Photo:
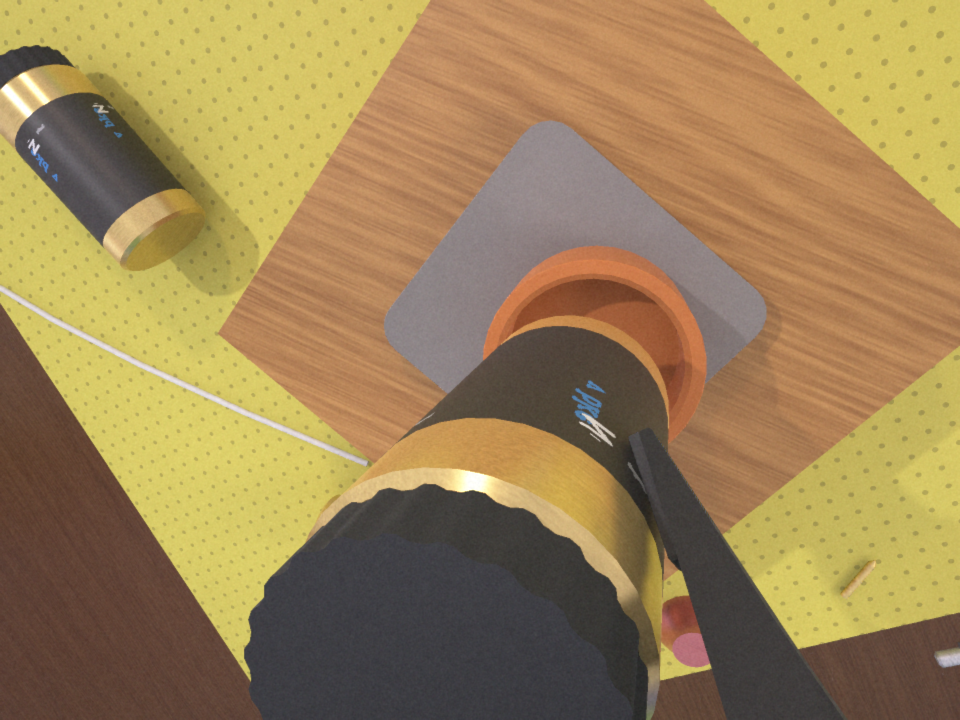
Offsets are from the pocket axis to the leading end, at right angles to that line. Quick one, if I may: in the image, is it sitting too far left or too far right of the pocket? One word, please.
left
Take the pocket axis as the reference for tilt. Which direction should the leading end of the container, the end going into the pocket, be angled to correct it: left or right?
left
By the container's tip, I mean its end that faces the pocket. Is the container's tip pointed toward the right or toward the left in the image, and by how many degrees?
Toward the right, 5.7°
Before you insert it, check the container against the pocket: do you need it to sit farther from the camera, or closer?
Closer
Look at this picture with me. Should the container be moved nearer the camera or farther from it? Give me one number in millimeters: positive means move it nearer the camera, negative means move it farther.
+2.9 mm
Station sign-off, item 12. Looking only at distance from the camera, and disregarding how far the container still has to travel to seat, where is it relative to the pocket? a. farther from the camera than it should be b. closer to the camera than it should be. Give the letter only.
a
